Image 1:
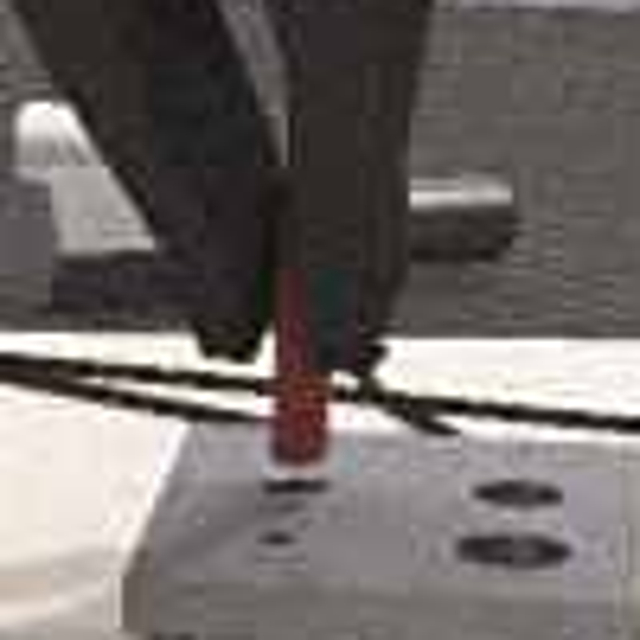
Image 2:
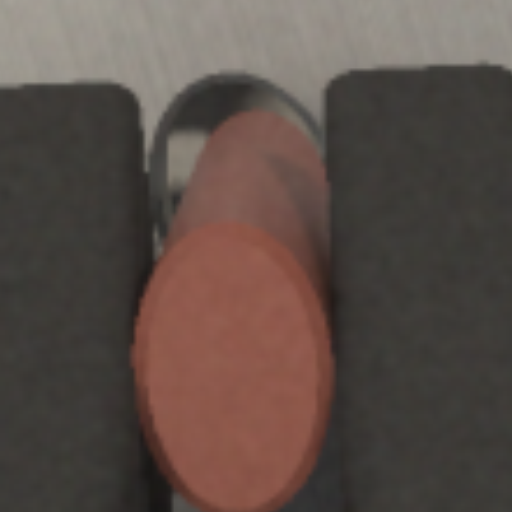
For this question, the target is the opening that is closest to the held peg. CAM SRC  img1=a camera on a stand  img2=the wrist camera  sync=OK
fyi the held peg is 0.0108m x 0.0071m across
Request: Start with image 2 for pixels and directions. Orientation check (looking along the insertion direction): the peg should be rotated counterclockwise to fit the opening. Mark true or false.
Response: True
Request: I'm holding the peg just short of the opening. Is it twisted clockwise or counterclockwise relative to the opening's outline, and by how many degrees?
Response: Clockwise, 15 degrees.
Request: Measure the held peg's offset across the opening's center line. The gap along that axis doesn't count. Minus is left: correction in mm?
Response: -0.6 mm
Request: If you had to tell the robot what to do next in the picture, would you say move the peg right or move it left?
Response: I'd say move it left.
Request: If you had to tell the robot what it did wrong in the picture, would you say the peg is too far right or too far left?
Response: I'd say it's too far right.
